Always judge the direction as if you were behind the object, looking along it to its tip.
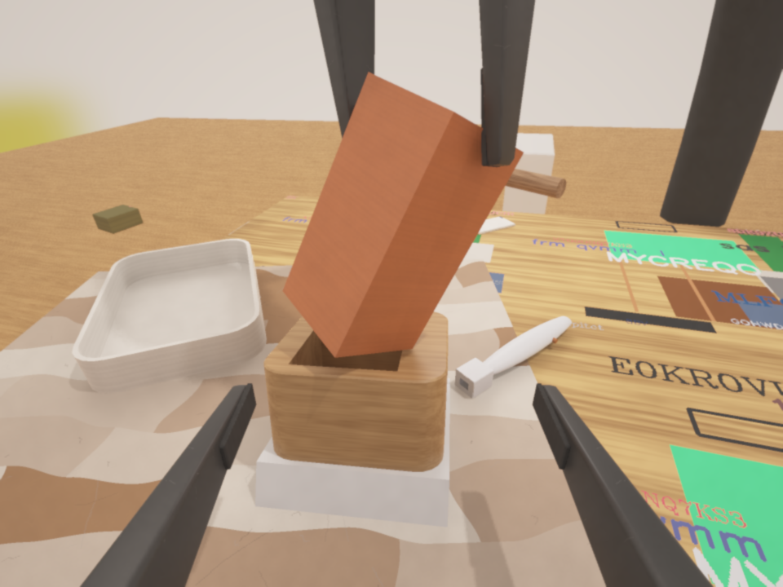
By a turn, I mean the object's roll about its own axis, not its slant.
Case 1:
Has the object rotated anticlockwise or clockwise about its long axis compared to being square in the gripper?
Clockwise
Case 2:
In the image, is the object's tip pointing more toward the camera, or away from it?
Away
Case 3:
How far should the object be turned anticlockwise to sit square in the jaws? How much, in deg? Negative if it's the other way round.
3.3
